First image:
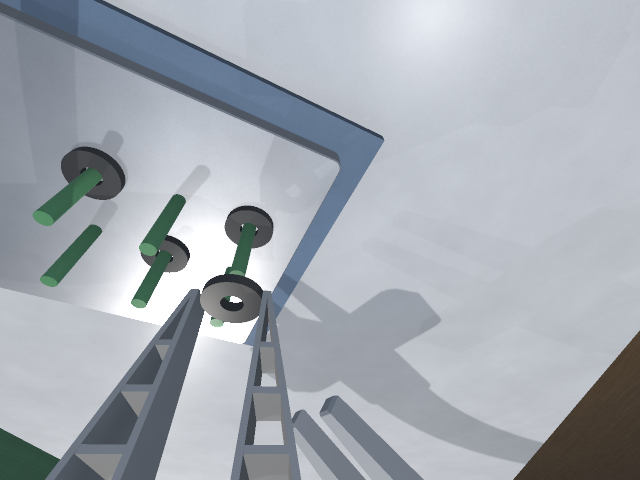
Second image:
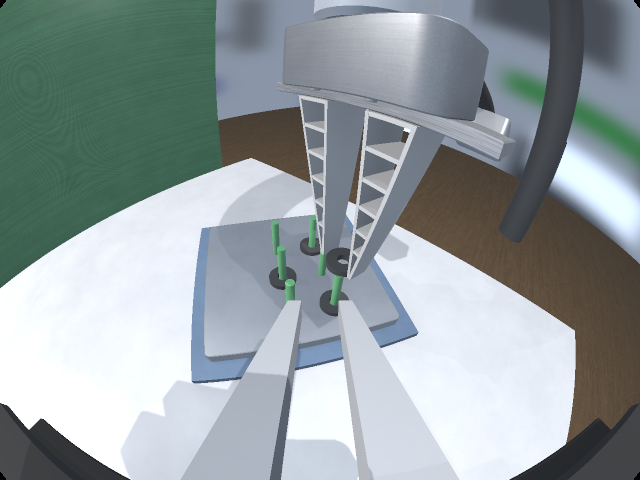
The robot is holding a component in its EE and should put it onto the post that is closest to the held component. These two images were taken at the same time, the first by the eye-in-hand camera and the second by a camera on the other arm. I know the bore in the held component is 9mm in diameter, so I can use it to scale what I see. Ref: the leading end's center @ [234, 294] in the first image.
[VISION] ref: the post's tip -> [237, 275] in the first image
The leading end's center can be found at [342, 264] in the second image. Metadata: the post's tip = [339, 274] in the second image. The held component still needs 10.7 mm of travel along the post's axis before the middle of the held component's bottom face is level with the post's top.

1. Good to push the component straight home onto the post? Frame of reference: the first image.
Yes. It's lined up and straight, so slide it straight on.
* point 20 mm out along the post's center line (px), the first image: [226, 314]
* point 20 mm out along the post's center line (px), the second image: [343, 253]
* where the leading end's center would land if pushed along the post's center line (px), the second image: [340, 274]
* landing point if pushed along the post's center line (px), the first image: [239, 275]
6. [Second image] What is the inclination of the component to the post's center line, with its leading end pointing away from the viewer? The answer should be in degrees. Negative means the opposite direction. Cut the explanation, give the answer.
-0.4
